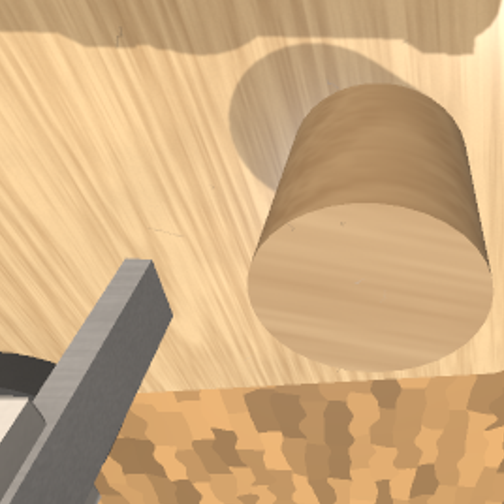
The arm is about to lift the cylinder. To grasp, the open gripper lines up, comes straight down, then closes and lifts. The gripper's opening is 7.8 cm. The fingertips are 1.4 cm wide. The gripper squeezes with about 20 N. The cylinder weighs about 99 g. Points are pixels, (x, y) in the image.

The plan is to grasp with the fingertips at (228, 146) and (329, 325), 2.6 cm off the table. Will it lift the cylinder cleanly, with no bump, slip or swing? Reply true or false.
false
